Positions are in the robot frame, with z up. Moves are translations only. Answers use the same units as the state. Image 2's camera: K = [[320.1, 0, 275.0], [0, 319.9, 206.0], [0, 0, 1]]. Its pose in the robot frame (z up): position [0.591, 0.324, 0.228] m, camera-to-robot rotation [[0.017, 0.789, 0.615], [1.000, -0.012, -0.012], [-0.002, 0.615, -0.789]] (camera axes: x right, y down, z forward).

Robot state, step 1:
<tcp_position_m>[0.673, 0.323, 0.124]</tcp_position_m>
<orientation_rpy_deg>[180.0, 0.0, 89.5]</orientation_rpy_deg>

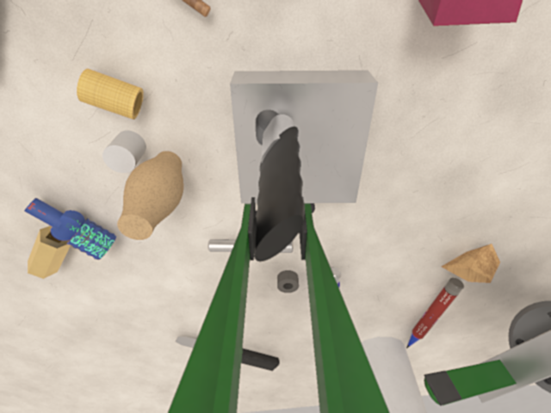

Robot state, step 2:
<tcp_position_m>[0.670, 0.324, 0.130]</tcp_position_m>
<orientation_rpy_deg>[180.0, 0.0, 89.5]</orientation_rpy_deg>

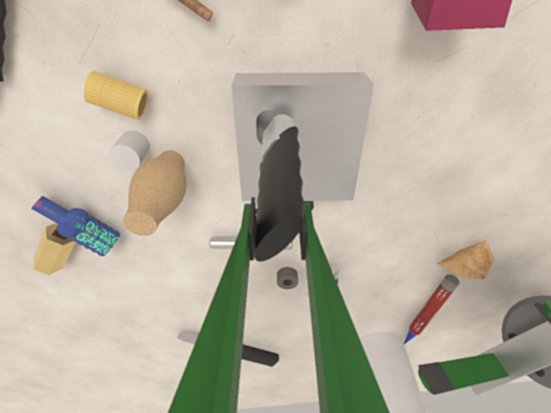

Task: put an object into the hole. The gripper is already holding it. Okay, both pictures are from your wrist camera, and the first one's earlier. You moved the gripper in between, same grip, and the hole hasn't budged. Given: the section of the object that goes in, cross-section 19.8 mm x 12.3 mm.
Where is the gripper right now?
[0.670, 0.324, 0.130]
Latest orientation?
[180.0, 0.0, 89.5]
